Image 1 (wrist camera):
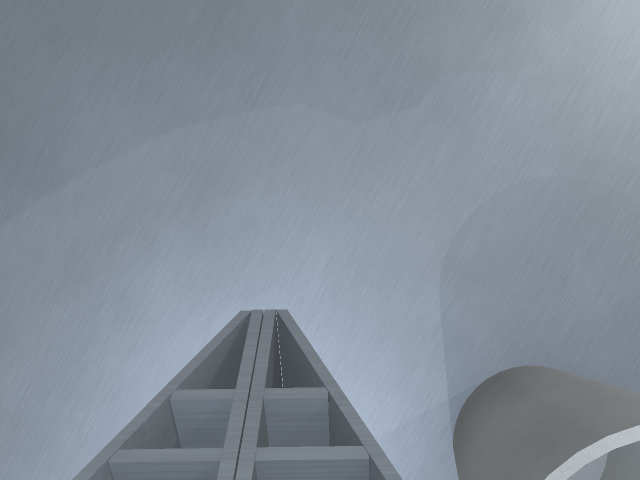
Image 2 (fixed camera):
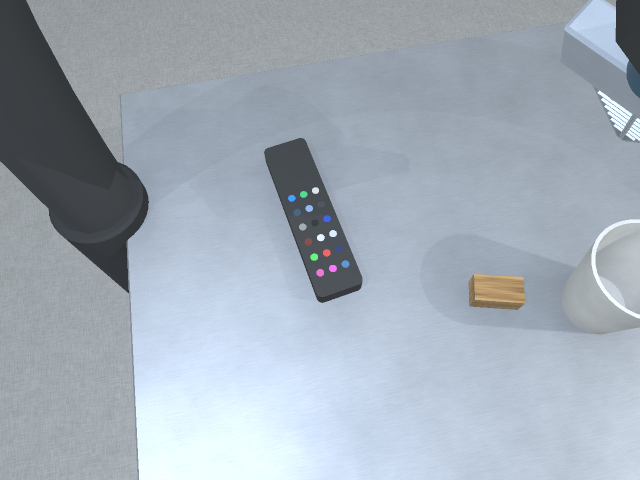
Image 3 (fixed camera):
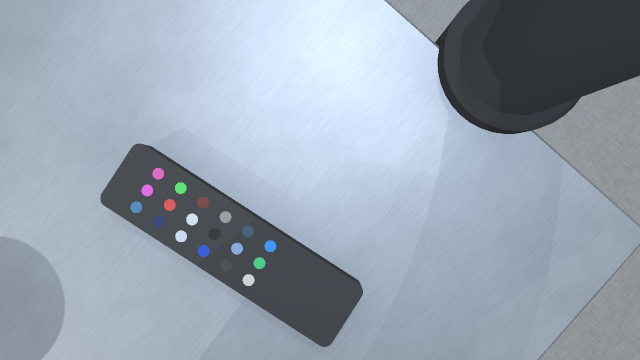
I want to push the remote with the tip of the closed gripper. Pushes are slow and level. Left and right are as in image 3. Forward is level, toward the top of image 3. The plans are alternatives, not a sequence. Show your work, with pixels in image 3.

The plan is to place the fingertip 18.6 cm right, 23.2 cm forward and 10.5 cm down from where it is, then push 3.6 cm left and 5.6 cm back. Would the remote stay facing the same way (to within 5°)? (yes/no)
Center of mass: (233, 243)
Path: (233, 131) to (173, 223)
Looking along the push, its line passes 3.7 cm right of the center of mass.
Pushing on the right turns it counterclockwise.
Answer: no

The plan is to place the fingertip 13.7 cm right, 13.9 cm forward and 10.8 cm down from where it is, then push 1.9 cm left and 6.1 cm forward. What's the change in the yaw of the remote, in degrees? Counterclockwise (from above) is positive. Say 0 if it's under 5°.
Center of mass: (233, 243)
Path: (152, 285) to (121, 185)
Looking along the push, its line passes 5.4 cm left of the center of mass.
Pushing on the left turns it clockwise.
Answer: -15

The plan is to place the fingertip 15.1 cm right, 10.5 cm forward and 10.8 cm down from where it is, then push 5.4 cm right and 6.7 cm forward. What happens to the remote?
Center of mass: (233, 243)
Path: (176, 340) to (264, 229)
Looking along the push, its line passes 1.0 cm right of the center of mass.
Pushing on the right turns it counterclockwise.
Answer: It slides, and turns counterclockwise by about 25° (seen from above).

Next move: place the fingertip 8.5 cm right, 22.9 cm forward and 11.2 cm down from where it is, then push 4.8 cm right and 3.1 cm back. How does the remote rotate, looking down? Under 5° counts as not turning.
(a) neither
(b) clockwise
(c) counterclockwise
Center of mass: (233, 243)
Path: (72, 138) to (150, 188)
The line of the push goes through the center of mass.
That leaves almost no lever to turn it.
Answer: a

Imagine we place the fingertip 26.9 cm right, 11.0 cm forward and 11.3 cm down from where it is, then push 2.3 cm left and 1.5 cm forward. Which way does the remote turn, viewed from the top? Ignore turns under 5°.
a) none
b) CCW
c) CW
Center of mass: (233, 243)
Path: (368, 330) to (331, 305)
The line of the push goes through the center of mass.
That leaves almost no lever to turn it.
Answer: a

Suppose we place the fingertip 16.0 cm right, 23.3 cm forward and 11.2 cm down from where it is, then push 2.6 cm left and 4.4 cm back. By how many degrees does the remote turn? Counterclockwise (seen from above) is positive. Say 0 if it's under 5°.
Center of mass: (233, 243)
Path: (192, 131) to (150, 203)
Looking along the push, its line passes 5.7 cm right of the center of mass.
Pushing on the right turns it counterclockwise.
Answer: 20
